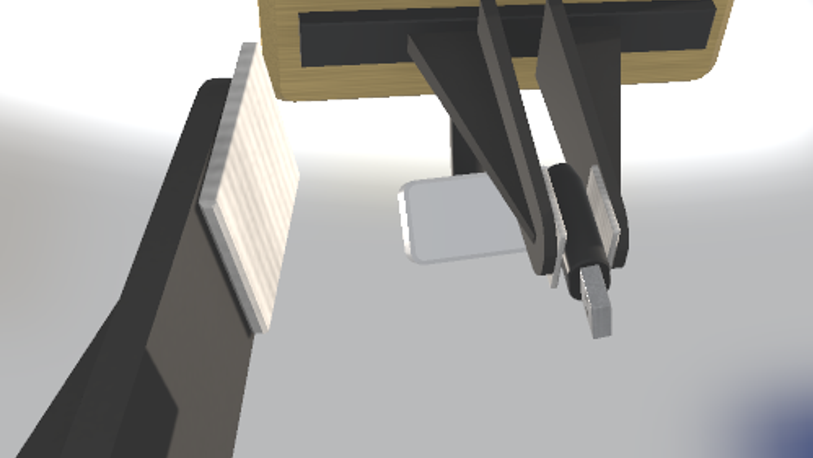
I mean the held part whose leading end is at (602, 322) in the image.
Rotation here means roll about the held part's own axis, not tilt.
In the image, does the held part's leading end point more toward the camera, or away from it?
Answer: Toward
